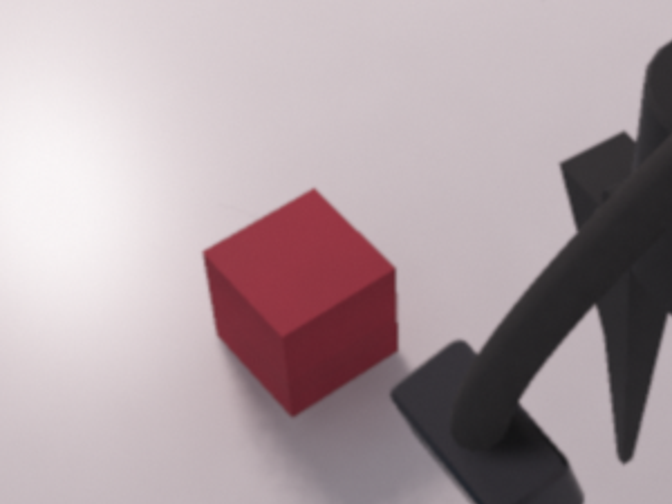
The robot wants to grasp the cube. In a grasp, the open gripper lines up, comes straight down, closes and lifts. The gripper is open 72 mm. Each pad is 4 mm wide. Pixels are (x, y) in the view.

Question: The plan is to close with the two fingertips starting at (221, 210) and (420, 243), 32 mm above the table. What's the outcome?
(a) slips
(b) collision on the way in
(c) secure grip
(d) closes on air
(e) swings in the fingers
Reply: a
